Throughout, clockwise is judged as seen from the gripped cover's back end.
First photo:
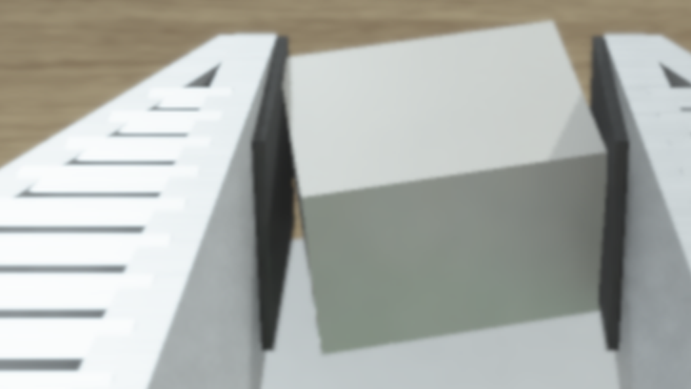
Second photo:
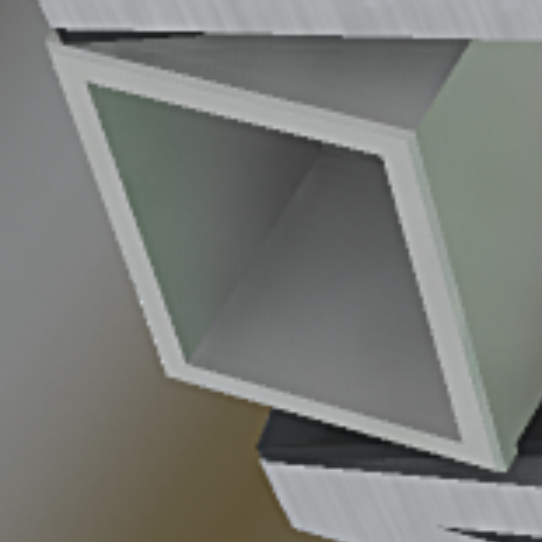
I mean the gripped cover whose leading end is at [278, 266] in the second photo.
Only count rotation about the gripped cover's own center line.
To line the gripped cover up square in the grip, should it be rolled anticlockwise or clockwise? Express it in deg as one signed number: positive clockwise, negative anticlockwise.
10

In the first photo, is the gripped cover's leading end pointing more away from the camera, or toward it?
away
